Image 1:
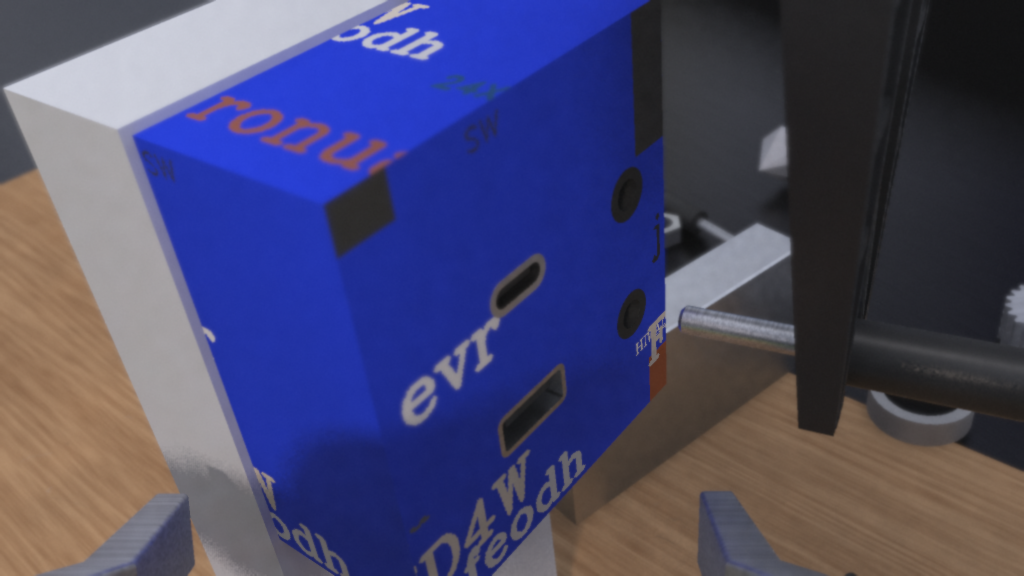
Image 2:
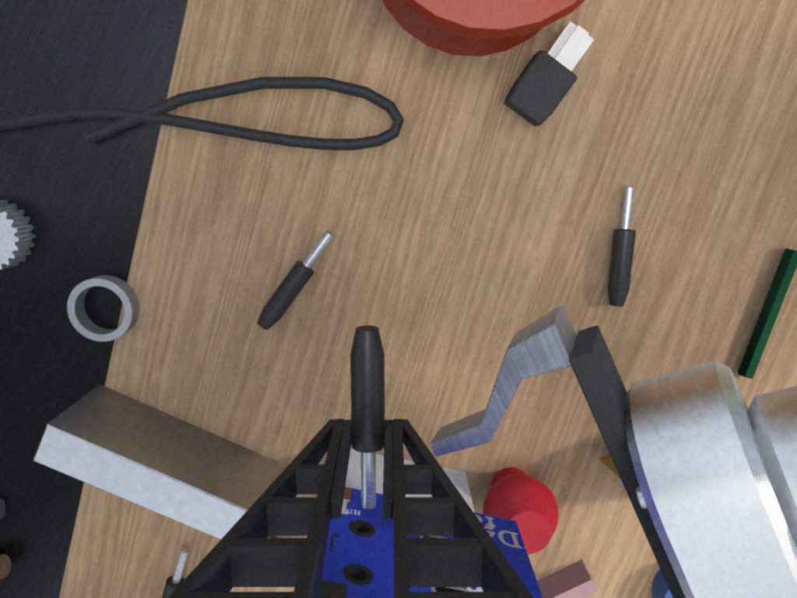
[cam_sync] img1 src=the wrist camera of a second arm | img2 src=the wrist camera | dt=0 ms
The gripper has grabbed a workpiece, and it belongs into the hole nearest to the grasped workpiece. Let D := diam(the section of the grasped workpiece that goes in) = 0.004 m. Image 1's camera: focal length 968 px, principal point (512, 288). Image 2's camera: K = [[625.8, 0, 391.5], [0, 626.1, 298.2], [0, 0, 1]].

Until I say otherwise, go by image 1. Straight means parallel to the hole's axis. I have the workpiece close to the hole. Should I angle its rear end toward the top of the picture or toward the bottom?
Bottom
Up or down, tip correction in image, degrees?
Up 8°
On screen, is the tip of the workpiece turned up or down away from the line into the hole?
down
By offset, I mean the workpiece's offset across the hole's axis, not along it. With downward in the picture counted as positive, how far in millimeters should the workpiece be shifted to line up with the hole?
+1.8 mm
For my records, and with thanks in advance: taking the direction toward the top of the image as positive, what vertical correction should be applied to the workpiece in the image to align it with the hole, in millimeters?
-1.8 mm
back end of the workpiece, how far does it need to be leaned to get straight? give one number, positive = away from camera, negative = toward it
-9°
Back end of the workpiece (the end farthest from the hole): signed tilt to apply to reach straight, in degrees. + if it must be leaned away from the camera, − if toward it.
-9°
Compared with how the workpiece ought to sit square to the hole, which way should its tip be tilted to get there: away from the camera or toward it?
Away from the camera
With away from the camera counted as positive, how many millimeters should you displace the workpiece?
2.0 mm
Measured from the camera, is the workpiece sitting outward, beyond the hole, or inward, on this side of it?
Inward
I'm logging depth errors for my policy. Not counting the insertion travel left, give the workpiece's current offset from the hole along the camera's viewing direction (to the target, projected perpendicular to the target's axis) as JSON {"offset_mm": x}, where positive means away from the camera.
{"offset_mm": -2.0}
